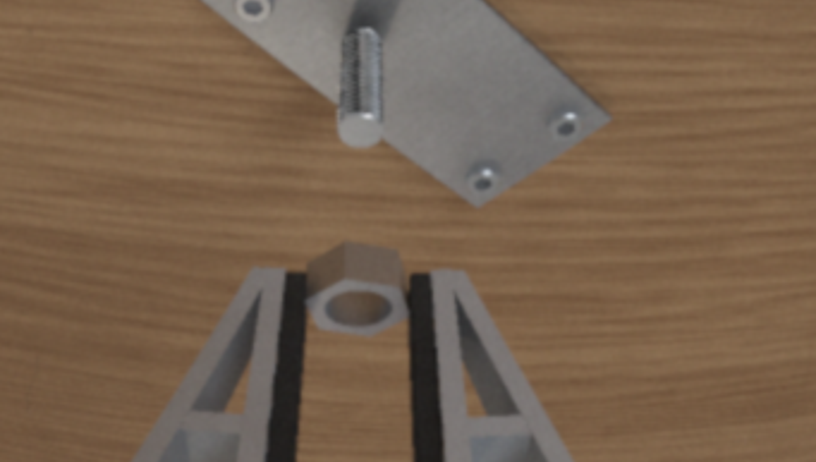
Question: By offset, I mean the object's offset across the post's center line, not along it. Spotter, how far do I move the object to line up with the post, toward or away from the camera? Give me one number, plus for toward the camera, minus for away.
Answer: -1 mm
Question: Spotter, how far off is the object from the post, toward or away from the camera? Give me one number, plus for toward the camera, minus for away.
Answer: +1 mm
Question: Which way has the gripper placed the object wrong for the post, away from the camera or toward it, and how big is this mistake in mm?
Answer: Toward the camera, 1 mm.
